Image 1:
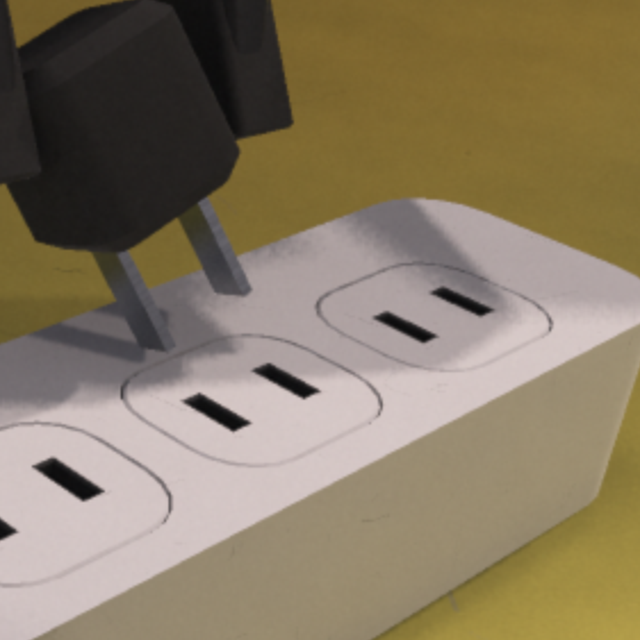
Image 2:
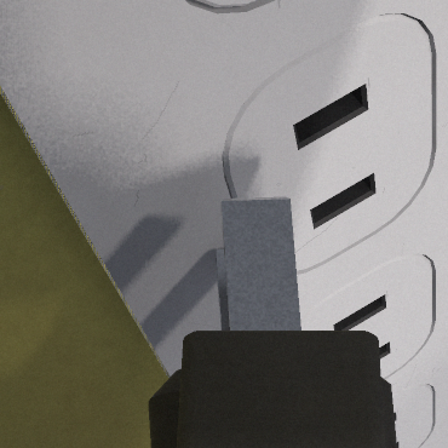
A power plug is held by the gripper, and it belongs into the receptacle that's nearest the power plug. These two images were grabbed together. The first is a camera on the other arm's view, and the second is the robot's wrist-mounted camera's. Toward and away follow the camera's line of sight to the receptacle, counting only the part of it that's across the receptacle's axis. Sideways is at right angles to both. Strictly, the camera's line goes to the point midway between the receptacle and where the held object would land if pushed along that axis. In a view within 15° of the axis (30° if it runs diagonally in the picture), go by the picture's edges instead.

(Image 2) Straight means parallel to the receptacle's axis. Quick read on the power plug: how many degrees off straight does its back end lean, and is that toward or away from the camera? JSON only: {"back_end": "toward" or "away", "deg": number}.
{"back_end": "away", "deg": 10}

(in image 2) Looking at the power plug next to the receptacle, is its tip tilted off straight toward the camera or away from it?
Its tip is tilted off toward the camera.

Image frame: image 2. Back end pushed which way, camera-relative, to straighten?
Toward the camera.

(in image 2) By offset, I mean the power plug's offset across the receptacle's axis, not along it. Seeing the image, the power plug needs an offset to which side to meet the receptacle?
The right

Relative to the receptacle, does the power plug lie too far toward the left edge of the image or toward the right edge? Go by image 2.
It lies too far toward the left edge.

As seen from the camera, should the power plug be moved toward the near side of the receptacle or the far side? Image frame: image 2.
far

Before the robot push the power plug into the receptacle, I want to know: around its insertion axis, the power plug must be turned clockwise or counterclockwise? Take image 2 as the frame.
Counterclockwise

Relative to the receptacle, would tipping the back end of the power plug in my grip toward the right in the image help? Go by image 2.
Yes
